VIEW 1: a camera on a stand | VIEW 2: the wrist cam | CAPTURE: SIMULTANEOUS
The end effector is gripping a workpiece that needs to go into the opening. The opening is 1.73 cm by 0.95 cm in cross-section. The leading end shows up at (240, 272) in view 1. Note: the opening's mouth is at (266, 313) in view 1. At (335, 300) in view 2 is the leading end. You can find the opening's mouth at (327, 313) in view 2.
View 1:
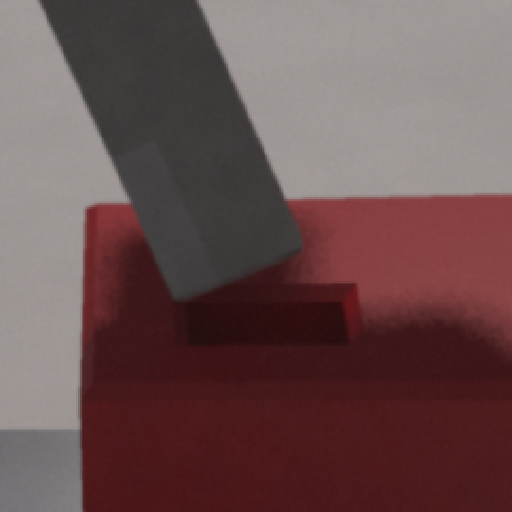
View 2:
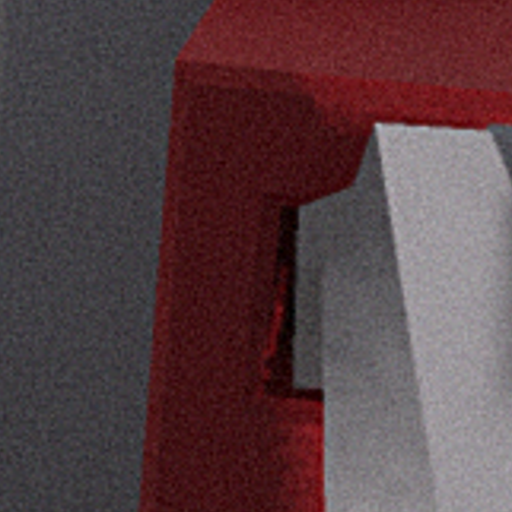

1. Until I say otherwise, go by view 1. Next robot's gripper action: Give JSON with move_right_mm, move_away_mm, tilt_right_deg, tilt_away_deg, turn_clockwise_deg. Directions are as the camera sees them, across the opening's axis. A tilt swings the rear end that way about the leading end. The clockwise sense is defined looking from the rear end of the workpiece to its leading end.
{"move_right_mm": 2.9, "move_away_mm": -0.6, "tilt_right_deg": 24, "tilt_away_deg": -18, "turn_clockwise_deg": 1}
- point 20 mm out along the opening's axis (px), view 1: (271, 155)
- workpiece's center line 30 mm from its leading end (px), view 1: (129, 24)
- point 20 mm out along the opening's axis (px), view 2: (307, 393)
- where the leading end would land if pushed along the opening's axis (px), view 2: (339, 282)
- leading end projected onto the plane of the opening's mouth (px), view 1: (239, 310)
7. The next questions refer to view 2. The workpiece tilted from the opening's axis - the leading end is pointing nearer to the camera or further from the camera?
further
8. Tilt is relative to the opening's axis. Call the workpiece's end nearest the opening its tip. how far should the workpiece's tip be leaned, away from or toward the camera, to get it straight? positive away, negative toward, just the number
-26°
